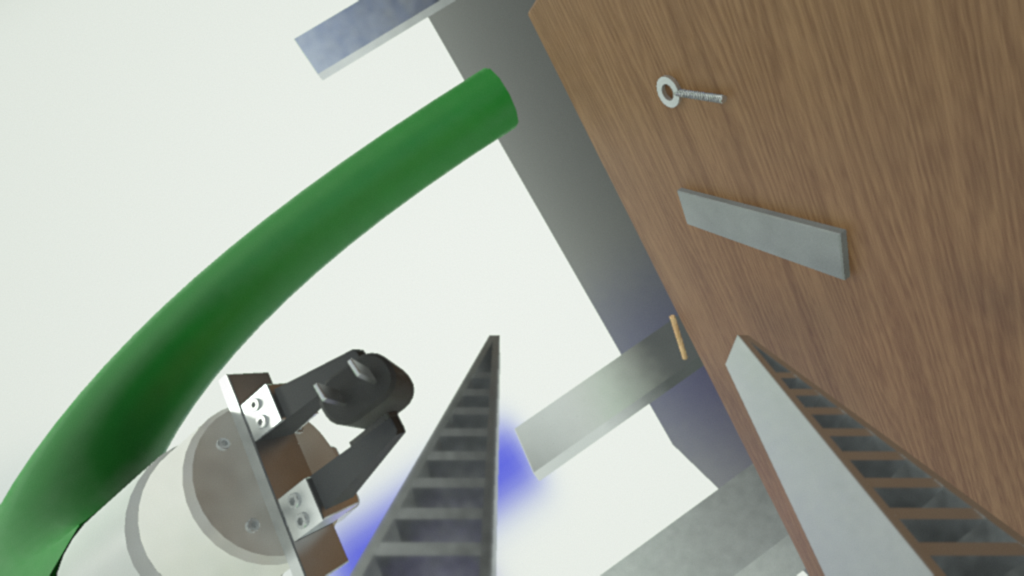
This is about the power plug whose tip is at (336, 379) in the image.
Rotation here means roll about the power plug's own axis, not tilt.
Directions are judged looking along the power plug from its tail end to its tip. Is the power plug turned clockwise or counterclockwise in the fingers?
Clockwise
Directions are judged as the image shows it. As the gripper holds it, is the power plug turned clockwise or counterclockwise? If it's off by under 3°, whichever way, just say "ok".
Counterclockwise
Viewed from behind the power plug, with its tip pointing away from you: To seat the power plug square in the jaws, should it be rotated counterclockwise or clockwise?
Counterclockwise
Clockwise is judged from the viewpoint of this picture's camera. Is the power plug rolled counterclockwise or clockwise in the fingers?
Counterclockwise
